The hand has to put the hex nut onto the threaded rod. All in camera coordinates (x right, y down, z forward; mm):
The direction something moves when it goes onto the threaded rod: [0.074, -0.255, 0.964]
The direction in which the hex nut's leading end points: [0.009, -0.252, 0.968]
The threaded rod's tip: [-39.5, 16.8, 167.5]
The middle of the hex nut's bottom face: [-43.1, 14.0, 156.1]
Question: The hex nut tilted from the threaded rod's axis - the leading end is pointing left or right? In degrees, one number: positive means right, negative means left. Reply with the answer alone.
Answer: -4
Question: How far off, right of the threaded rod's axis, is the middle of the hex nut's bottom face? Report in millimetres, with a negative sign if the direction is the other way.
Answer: -2.9
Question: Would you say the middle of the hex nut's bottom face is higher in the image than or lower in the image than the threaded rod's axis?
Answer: Higher
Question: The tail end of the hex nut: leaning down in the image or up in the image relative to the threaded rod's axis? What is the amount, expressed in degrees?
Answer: 0 degrees
